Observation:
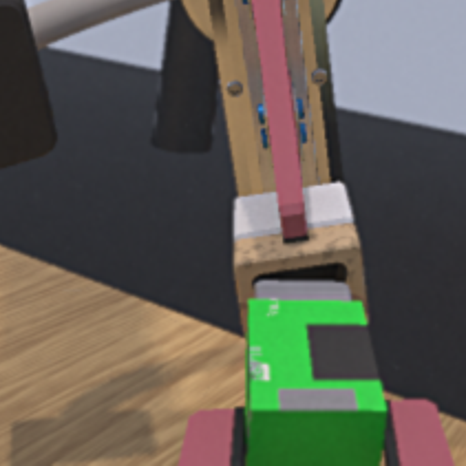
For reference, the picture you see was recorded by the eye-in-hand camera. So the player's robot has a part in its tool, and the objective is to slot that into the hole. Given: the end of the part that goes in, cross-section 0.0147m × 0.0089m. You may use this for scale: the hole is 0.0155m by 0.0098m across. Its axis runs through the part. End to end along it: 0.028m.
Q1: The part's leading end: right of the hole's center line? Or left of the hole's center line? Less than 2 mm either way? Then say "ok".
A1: ok
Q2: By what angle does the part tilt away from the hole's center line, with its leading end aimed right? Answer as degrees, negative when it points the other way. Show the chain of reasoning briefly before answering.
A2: Leading end at [299, 306]
20 mm back along its center line: [310, 402]
If it were straight, that would be at [310, 402]
The difference has a component of 0.0 px left
At about 7.7 px/mm, that's 0.0 / 7.7 = 0.0 mm
Its rear end leans asin(0.0 / 20) = 0° that way
Final answer: 0
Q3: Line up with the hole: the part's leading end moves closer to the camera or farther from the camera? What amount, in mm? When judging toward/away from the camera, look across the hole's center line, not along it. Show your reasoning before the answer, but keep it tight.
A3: Leading end at [299, 306], hole at [302, 295]
Gap along the axis ≈ 12.2 mm
Pushed straight in, it lands at [294, 261]
Its miss has a component of 35.4 px closer to the camera
Scale that way ≈ 5.34 px/mm
Offset = 35.4 / 5.34 = 6.6 mm
Final answer: 6.6 mm farther
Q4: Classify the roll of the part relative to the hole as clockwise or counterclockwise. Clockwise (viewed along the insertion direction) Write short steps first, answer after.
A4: Across its leading end, its midline runs from [255, 305] to [344, 307]
Matched to the hole, that would run from [255, 313] to [344, 299]
So it's rolled about 11° clockwise
Final answer: clockwise
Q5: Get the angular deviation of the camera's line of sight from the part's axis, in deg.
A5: 35
